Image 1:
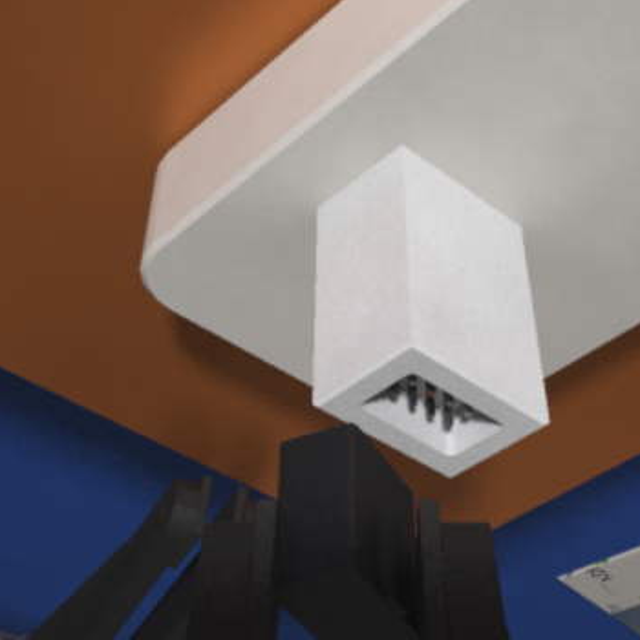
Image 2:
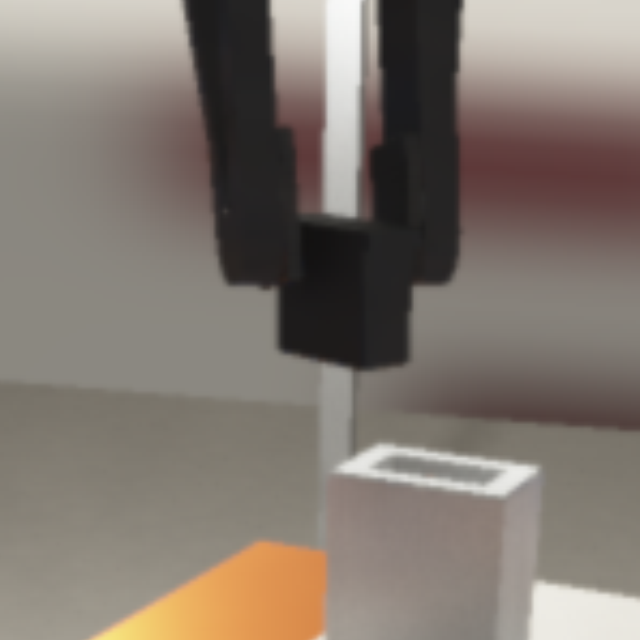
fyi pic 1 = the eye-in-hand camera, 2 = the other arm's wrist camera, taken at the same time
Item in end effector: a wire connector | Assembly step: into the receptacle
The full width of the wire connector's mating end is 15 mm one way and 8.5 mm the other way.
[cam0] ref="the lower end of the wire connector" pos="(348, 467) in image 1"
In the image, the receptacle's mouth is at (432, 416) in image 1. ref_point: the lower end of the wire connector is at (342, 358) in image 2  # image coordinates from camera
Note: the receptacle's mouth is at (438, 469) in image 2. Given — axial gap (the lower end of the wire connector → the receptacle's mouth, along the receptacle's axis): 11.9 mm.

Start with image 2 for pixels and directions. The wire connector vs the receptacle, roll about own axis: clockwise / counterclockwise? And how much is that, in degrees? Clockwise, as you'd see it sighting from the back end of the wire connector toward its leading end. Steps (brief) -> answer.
Across its leading end, its midline runs from (299, 347) to (387, 369)
Matched to the receptacle, that would run from (285, 350) to (400, 365)
So it's rolled about 22° clockwise
Final answer: clockwise, 22°

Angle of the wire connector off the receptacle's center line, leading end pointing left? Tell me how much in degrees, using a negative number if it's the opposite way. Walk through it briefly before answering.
Leading end at (342, 358)
10 mm back along its center line: (344, 272)
If it were straight, that would be at (344, 272)
The difference has a component of 0.0 px left
At about 8.52 px/mm, that's 0.0 / 8.52 = 0.0 mm
Its back end leans asin(0.0 / 10) = 0° that way
Final answer: 0

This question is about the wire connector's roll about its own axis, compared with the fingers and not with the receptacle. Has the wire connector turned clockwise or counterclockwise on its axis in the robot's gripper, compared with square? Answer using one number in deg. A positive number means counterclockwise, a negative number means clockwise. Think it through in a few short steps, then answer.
Across its leading end, its midline runs from (299, 347) to (387, 369)
Square in the fingers, that would run from (321, 346) to (364, 370)
So it's rolled about 26° counterclockwise
Final answer: 26

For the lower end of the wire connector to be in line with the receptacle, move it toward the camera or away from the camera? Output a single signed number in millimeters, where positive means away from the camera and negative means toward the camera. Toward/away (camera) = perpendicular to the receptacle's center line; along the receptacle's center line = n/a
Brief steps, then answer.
Image 2: leading end at (342, 358), receptacle at (438, 469)
Image 1: leading end at (348, 467), receptacle at (432, 416)
Let g be the gap along the axis, d the offset away from image 2's camera, and s the offset to the right in image 2
s ≈ -12.1 mm
In image 2 it looks 12.5 mm out along the axis: 0.97 g + 0.25 d + 0.01 s = 12.5
In image 1 it looks 4.7 mm out along the axis: 0.83 g - 0.5 d + 0.25 s = 4.7
Solving: g = 11.9 mm, d = 4.3 mm
Final answer: -4.3
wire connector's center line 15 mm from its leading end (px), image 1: (348, 612)
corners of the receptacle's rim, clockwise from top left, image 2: (366, 468), (392, 453), (508, 469), (486, 486)
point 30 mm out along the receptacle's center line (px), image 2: (451, 210)
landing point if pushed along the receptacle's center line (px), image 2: (340, 455)
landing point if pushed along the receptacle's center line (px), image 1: (348, 370)
